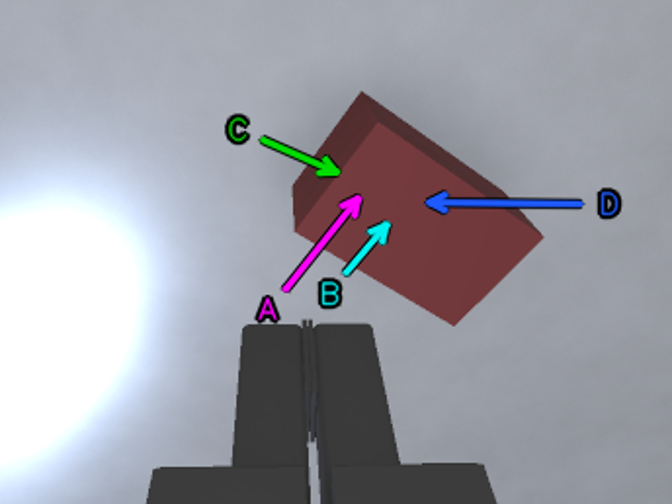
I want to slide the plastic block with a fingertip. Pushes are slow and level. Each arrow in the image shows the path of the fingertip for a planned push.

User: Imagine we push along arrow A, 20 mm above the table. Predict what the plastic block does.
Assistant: It slides, and turns clockwise by about 20° (seen from above).
